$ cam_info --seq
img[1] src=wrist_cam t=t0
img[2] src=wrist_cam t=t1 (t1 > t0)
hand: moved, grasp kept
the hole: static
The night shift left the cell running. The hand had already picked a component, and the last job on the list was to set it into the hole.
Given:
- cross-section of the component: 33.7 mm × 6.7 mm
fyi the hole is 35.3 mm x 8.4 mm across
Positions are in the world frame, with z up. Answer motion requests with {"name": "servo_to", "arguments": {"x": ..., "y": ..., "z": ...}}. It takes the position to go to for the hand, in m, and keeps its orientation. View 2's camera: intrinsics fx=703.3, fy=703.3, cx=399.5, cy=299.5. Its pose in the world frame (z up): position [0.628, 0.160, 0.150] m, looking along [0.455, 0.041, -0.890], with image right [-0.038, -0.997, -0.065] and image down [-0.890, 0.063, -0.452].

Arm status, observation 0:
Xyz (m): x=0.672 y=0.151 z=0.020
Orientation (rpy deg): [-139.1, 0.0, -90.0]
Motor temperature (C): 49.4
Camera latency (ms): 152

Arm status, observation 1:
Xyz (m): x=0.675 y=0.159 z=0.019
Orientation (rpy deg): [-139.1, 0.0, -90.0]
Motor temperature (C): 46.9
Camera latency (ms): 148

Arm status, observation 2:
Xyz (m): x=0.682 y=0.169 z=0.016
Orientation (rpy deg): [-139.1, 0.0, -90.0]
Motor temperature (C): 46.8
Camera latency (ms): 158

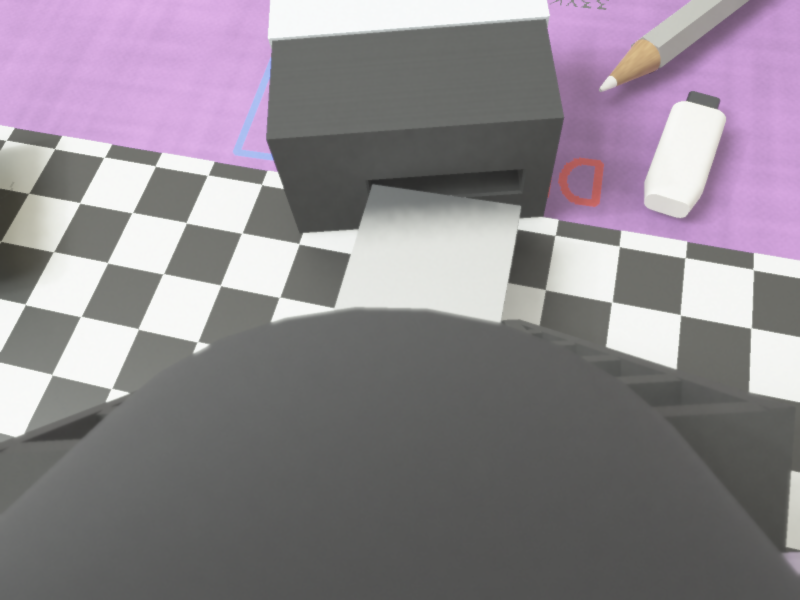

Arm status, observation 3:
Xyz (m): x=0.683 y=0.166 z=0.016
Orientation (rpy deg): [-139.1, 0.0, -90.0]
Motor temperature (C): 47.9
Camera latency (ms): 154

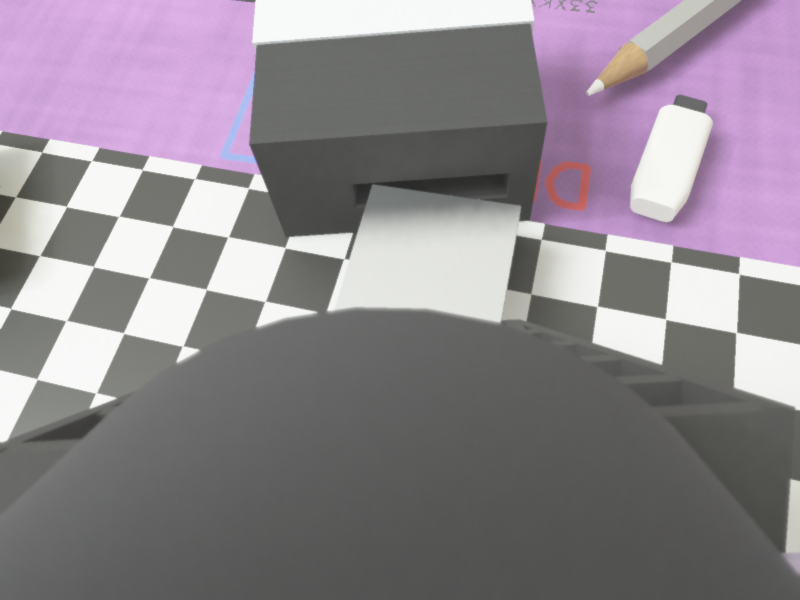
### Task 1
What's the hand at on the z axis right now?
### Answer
0.016
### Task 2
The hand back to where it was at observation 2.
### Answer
{"name": "servo_to", "arguments": {"x": 0.682, "y": 0.169, "z": 0.016}}
